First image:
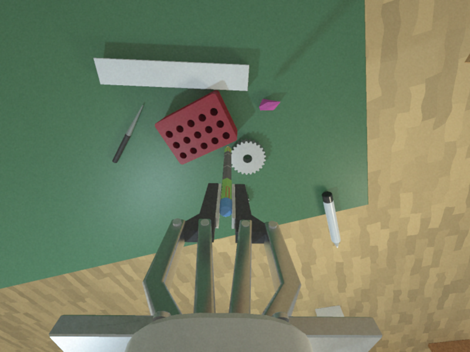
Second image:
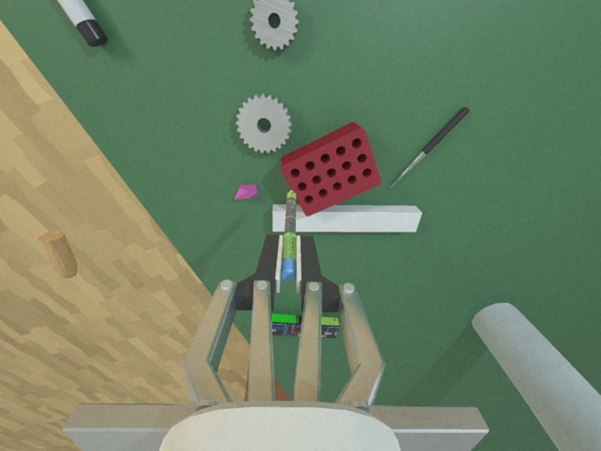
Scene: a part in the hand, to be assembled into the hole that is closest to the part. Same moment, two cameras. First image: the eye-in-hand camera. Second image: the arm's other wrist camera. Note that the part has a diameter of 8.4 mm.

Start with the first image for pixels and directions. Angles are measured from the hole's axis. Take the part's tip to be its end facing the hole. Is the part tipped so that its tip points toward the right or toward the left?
Its tip points toward the left.
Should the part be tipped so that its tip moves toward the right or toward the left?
Its tip should move toward the right.
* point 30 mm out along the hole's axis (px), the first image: [224, 143]
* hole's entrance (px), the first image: [226, 135]
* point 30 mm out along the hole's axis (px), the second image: [296, 184]
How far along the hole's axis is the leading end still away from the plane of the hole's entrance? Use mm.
Hard to tell from this far: about 34 to 61 mm. A closer look would help.
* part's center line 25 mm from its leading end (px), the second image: [291, 202]
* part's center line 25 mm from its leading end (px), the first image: [227, 155]
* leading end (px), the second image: [291, 190]
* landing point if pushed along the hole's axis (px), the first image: [229, 134]
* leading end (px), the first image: [228, 146]
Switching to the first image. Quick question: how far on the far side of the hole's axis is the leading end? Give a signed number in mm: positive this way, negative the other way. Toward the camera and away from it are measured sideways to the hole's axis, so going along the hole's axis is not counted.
-2.0
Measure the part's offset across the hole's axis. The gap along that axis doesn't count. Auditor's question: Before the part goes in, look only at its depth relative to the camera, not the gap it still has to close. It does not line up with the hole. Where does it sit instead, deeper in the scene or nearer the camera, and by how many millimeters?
Nearer the camera, 2.0 mm
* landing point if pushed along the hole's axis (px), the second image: [290, 174]
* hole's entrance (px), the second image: [295, 173]
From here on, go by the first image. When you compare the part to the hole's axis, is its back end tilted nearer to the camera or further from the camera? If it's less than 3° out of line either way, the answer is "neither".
neither
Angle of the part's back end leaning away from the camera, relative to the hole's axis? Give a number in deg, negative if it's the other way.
0.5
